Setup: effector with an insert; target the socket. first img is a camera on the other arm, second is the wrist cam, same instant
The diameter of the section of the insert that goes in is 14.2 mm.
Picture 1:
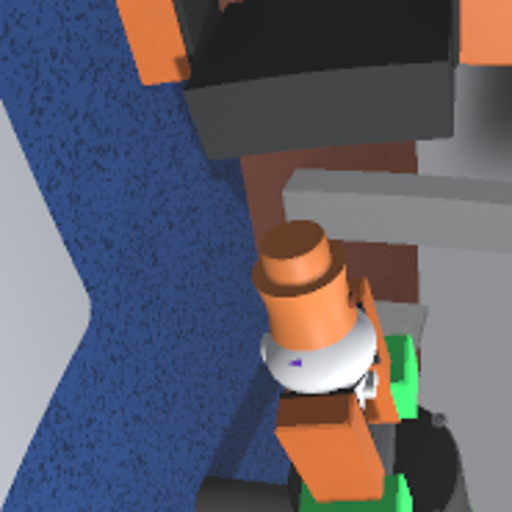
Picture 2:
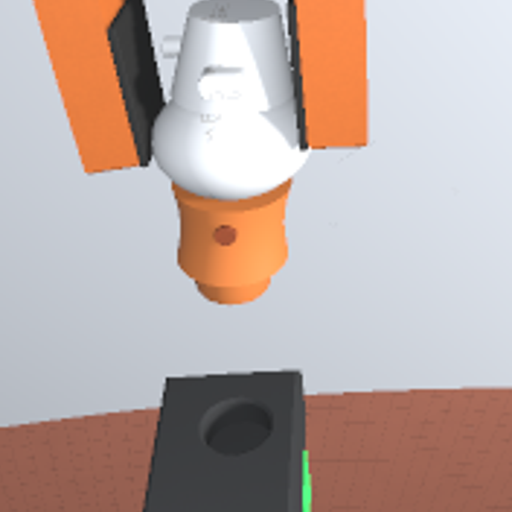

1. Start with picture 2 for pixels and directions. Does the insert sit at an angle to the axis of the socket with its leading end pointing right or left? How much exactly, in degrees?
left, 7 degrees
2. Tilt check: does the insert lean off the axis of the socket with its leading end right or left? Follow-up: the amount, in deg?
left, 7 degrees
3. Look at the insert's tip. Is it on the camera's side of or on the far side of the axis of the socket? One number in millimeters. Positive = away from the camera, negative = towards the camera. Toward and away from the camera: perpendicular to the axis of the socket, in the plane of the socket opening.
9.7
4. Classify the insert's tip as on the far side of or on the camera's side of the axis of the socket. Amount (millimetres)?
far side, 9.7 mm
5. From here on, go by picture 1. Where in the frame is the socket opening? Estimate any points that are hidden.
[315, 109]
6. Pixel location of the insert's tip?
[291, 238]
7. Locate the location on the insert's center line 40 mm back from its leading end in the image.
[326, 367]
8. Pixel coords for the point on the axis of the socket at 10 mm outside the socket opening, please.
[325, 151]
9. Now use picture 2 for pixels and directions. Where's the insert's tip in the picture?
[233, 282]
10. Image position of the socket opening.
[236, 425]
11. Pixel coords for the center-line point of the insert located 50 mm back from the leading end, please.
[233, 41]
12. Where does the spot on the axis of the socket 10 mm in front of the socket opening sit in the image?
[229, 392]
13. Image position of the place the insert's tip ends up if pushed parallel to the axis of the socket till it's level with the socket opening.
[252, 388]
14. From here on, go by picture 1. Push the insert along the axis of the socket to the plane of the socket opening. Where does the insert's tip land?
[255, 124]
